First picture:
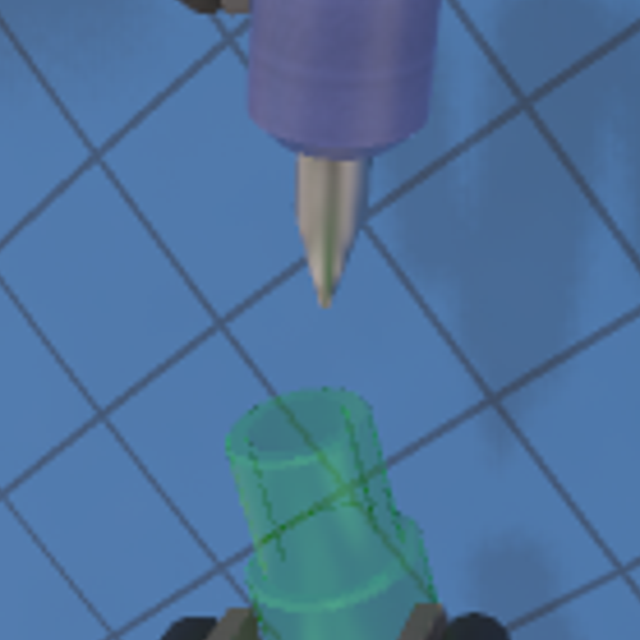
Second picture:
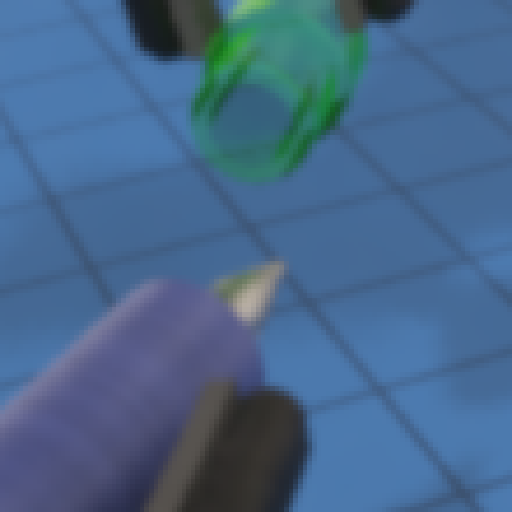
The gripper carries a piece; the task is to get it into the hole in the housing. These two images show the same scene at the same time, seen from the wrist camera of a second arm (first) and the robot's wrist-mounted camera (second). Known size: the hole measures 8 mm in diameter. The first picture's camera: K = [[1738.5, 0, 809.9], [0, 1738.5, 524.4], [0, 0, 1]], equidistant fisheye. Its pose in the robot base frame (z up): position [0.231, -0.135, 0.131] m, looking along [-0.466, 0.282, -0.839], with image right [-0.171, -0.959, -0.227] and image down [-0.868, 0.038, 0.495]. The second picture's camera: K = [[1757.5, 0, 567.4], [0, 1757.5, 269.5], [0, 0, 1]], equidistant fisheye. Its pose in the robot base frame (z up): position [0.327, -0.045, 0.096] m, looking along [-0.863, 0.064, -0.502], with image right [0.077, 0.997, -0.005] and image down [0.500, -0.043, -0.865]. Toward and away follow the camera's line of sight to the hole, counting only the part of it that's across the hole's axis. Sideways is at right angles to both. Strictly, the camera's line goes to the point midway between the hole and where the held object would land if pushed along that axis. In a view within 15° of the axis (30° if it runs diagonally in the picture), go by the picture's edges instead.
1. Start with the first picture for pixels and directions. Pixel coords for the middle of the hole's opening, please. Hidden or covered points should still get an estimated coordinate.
(296, 423)
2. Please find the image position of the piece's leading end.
(325, 305)
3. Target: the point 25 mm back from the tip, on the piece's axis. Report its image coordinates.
(345, 15)
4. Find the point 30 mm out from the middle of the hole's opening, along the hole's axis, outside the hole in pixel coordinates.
(203, 49)
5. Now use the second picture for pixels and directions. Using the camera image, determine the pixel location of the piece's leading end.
(281, 265)
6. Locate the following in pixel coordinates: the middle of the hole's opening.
(251, 125)
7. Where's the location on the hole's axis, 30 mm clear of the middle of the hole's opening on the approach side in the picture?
(172, 269)
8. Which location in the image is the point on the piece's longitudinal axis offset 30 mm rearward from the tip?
(111, 432)
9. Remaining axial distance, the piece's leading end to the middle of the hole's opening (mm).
3.7 mm
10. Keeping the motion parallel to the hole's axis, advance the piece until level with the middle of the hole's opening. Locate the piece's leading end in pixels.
(289, 247)
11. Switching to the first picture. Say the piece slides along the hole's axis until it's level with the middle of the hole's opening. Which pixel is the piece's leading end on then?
(334, 345)
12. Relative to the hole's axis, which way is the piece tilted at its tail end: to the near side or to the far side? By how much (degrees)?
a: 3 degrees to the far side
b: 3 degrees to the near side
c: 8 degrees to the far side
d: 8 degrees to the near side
d
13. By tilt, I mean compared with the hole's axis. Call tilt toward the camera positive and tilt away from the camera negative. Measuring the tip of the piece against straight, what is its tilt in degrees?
-8°
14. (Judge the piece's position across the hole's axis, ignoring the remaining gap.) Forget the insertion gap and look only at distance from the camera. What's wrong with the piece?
Too far from the camera.
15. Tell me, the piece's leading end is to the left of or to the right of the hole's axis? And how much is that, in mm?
right, 4.5 mm
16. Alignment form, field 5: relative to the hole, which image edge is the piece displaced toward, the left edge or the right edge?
Right edge
